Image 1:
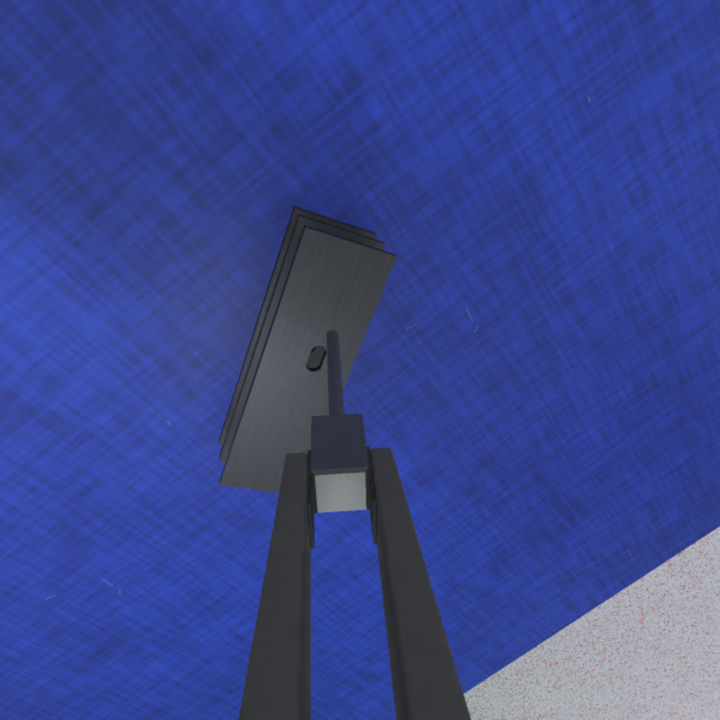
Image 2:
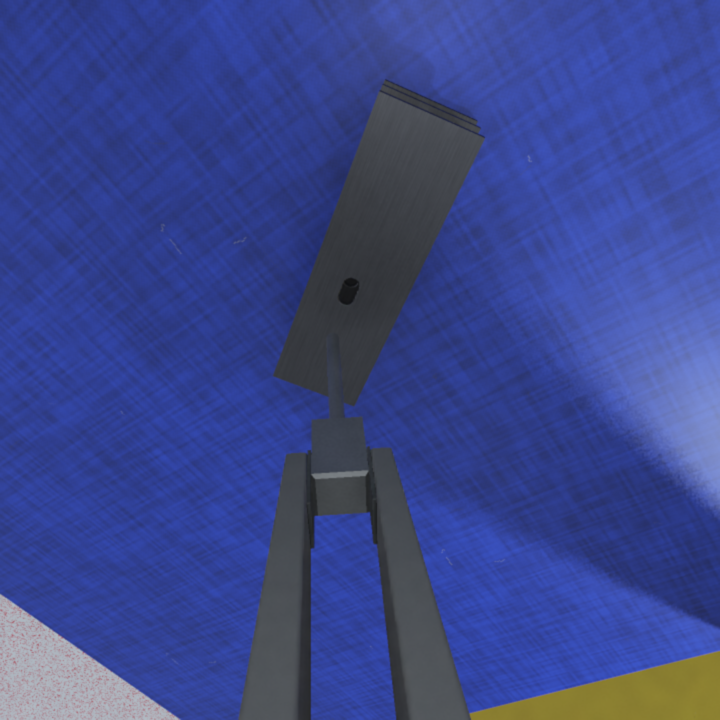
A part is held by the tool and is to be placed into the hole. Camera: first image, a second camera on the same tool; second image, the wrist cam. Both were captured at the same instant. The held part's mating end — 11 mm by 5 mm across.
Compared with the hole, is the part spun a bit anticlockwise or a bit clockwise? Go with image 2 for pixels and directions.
anticlockwise
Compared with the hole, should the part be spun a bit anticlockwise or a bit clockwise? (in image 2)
clockwise
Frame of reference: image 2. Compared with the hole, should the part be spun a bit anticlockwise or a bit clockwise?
clockwise
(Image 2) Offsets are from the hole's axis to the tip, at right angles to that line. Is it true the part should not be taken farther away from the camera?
Yes
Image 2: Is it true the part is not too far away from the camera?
No
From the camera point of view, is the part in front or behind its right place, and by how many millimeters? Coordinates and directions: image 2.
Behind, 16 mm
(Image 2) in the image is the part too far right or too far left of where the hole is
too far left
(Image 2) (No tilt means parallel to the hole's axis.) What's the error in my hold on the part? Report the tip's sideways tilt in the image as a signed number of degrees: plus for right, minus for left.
-8°
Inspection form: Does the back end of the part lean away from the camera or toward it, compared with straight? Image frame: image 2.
The back end leans 4° toward the camera.
